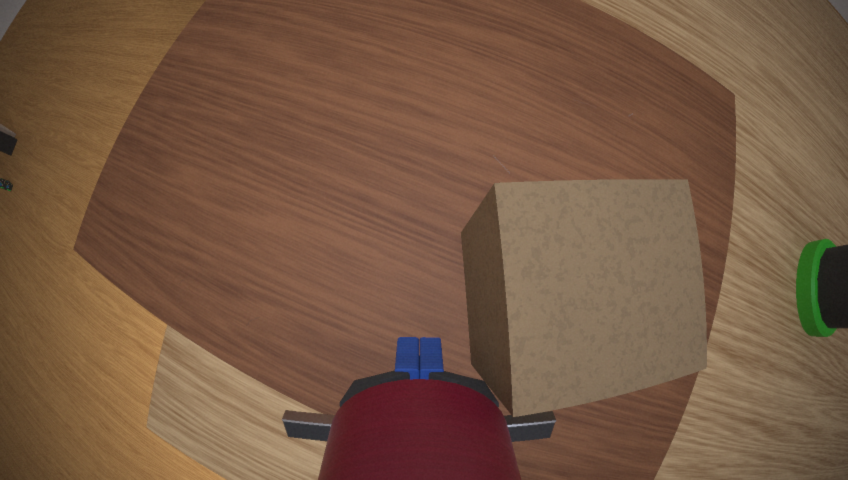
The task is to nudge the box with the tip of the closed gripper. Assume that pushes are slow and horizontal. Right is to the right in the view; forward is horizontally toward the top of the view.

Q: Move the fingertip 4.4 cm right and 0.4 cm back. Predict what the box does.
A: It slides, and turns counterclockwise by about 35° (seen from above).

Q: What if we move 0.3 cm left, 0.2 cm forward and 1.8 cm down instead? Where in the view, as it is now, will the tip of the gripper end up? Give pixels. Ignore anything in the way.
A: [412, 346]

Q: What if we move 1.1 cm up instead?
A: [419, 360]

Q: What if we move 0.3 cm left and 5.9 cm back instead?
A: [412, 469]

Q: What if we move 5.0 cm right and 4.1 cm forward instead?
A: [523, 269]

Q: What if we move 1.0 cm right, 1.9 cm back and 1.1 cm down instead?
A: [438, 387]
